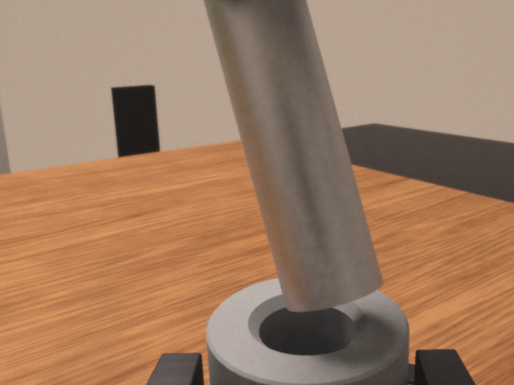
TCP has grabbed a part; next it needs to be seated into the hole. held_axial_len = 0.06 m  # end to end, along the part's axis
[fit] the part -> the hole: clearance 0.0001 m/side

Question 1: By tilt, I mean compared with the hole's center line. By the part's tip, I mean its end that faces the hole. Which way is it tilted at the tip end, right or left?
right
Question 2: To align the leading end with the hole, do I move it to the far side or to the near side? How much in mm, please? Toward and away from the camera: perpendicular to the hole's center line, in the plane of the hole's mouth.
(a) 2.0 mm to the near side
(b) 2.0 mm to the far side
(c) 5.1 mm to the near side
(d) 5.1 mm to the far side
b
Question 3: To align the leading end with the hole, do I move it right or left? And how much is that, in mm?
3.9 mm left
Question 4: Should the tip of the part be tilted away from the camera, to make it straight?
Yes
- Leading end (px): (334, 293)
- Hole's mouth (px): (307, 319)
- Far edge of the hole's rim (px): (308, 295)
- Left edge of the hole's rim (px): (258, 319)
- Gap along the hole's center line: 5.2 mm
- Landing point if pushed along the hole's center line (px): (334, 327)
